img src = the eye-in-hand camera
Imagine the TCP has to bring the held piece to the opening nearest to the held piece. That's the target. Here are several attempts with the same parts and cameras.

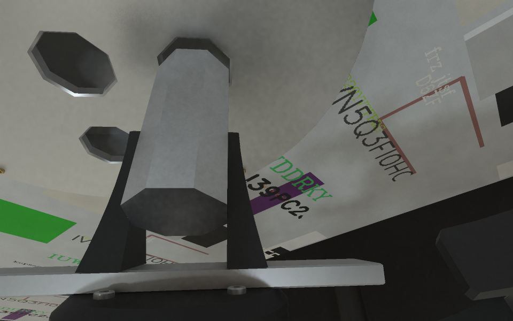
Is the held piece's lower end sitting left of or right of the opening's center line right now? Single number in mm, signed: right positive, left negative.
0

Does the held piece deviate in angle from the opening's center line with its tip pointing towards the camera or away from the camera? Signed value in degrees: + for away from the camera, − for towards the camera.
0

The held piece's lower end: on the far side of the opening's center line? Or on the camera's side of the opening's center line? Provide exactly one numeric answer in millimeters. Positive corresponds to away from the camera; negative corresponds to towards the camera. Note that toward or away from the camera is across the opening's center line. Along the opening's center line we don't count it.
0

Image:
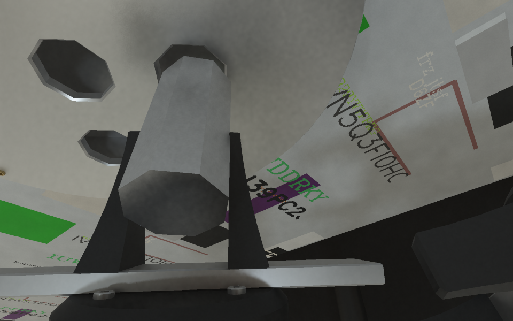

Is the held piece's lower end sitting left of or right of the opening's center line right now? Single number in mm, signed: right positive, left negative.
3

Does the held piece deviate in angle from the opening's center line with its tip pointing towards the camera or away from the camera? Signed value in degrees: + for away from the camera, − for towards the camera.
7

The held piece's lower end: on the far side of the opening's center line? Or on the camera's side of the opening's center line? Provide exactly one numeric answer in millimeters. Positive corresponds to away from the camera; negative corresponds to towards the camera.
0

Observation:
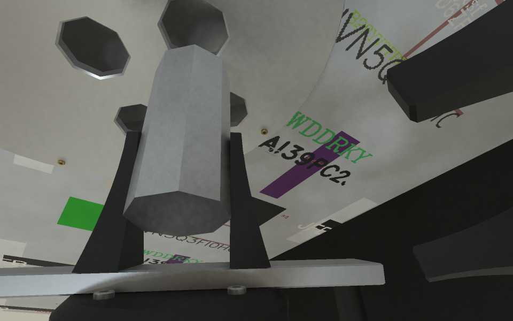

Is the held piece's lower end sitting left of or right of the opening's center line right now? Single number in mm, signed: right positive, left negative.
2

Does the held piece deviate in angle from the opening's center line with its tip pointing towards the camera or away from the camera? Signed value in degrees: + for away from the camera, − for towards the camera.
-2

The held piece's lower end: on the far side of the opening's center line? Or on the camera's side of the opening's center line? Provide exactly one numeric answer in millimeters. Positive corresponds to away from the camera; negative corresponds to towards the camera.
4

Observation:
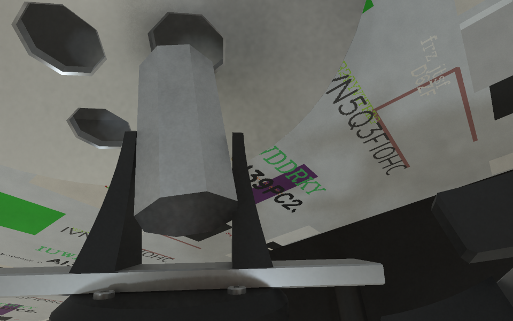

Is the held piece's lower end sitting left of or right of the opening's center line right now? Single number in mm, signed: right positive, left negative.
-2

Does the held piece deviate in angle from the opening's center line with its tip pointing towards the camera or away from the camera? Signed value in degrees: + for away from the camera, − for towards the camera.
-1

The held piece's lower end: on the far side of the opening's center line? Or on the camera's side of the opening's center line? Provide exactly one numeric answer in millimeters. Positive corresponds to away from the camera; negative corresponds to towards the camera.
6

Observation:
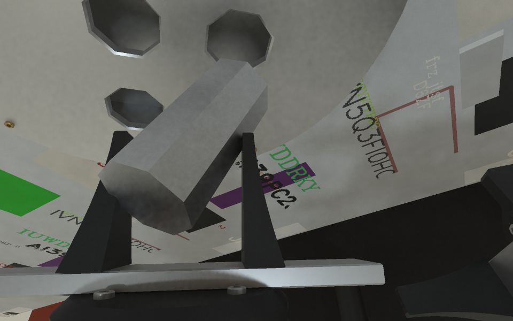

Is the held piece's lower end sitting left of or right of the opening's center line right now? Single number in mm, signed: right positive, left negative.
-1

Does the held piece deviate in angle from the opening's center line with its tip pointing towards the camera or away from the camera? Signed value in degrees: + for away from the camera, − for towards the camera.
7

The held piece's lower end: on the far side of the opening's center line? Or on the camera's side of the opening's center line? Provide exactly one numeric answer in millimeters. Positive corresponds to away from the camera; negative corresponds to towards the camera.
6

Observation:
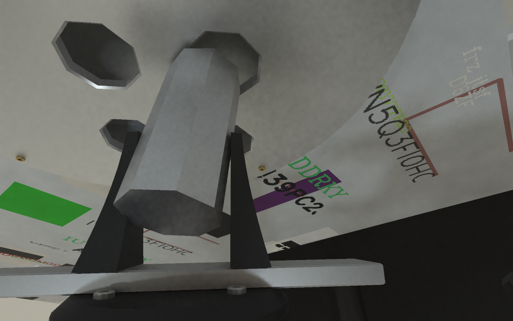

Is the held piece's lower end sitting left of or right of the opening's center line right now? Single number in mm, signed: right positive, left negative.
-7

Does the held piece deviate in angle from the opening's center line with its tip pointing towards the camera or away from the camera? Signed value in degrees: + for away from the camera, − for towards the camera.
1

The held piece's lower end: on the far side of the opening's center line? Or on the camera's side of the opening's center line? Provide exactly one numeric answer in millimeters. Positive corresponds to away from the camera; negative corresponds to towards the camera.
6

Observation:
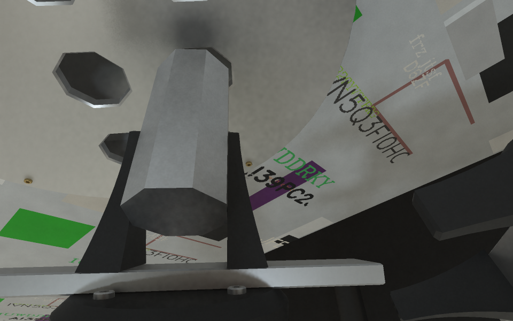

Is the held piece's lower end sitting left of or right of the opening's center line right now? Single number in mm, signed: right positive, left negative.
-3

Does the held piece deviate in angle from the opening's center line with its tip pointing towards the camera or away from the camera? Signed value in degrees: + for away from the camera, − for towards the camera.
0

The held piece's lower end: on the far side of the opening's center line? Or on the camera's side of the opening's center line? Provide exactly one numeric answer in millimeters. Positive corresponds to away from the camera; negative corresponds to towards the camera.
-10

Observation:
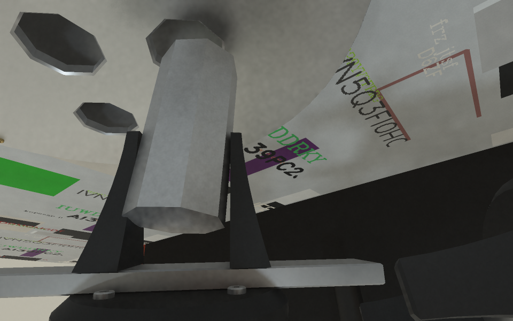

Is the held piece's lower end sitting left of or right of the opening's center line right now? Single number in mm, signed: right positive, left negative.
6

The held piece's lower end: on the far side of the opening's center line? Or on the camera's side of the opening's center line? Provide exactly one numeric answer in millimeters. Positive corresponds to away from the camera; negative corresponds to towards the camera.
-2
